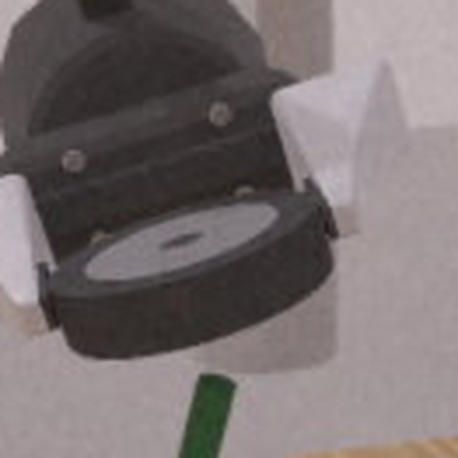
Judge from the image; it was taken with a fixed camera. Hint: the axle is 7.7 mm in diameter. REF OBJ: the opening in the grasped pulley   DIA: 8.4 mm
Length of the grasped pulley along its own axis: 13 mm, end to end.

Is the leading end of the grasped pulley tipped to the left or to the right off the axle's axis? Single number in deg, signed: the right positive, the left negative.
30.7

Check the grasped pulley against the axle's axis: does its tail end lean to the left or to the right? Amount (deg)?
Left, 30.7 deg

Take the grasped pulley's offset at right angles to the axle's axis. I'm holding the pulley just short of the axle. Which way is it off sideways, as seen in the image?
Left.

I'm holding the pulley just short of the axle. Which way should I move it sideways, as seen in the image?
Right.

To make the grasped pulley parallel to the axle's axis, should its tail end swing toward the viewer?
Yes
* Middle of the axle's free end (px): (217, 381)
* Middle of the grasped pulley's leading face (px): (201, 304)
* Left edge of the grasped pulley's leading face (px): (69, 339)
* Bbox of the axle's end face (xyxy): [197, 372, 237, 390]
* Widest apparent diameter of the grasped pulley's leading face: 279 px
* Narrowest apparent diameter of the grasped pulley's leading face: 75 px
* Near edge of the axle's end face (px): (215, 388)
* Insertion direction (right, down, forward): [-0.25, 0.90, 0.35]
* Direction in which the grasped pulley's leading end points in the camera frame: [0.28, 0.91, 0.31]
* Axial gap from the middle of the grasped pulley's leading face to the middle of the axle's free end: 13 mm
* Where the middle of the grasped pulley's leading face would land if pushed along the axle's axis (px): (185, 366)
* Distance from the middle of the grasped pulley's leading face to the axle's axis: 7 mm
